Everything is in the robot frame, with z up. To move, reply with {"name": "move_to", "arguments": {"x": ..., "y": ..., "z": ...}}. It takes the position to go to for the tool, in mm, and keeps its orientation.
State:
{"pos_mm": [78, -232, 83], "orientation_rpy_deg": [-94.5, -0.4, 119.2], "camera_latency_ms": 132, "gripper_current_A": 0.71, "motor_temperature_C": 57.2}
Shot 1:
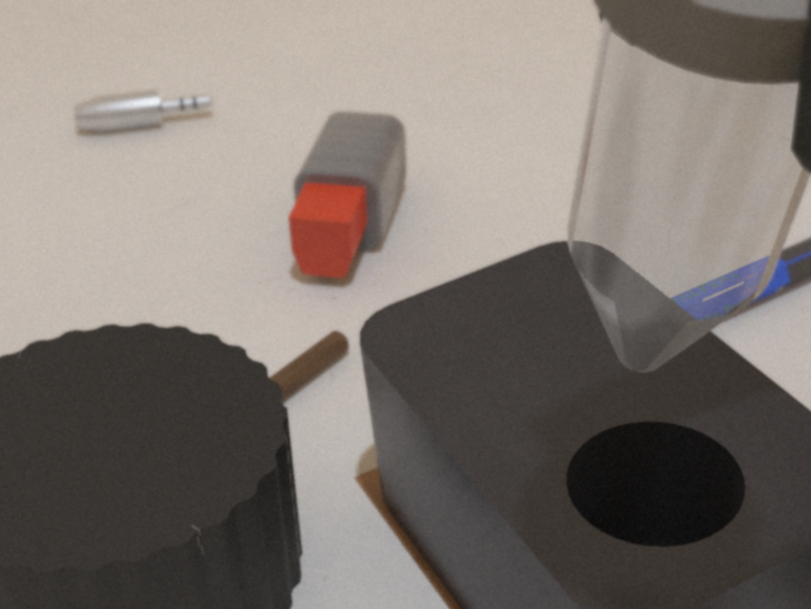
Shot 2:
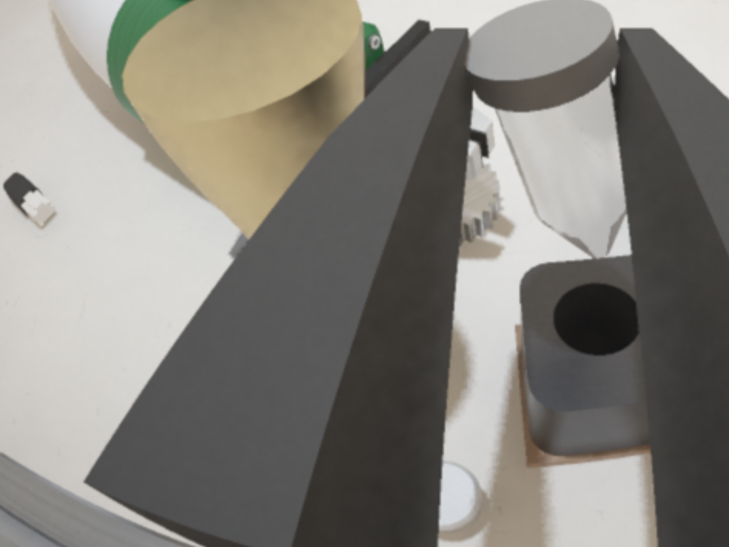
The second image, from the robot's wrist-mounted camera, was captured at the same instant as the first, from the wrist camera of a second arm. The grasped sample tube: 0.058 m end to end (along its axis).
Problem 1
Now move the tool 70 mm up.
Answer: {"name": "move_to", "arguments": {"x": 78, "y": -232, "z": 153}}
